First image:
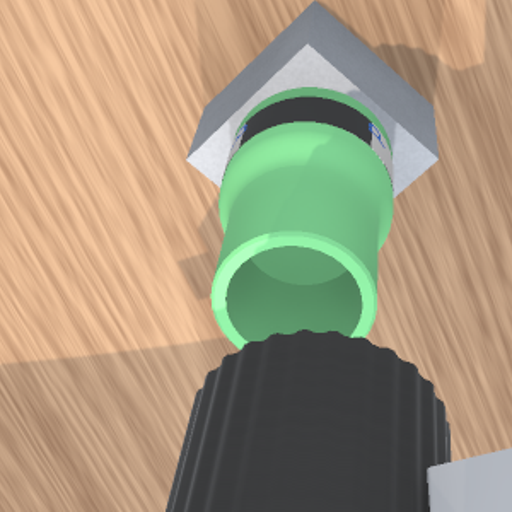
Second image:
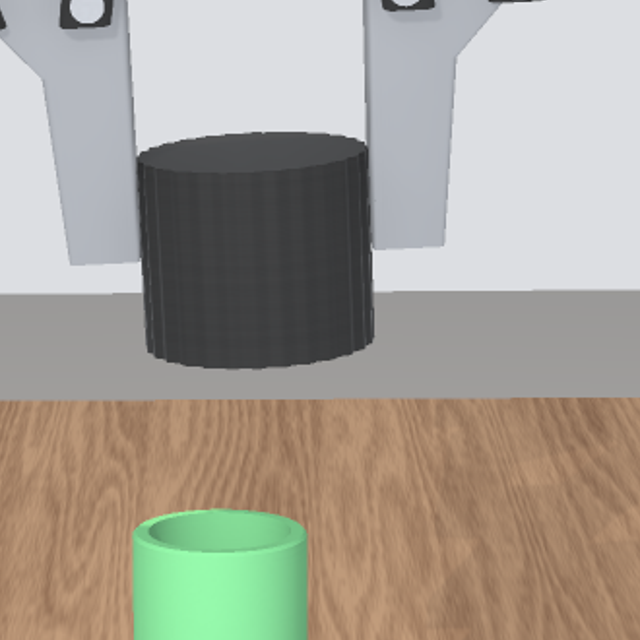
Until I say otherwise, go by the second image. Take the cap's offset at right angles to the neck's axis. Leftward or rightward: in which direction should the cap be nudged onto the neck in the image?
Leftward
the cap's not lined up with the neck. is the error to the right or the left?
to the right
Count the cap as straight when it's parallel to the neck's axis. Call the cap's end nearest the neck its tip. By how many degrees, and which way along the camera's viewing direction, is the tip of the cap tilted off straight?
2° away from the camera
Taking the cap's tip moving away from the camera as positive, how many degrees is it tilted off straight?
2°
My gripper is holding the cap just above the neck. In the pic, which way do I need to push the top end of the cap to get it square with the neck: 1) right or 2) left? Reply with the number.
1
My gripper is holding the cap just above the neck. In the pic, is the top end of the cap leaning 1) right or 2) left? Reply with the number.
2
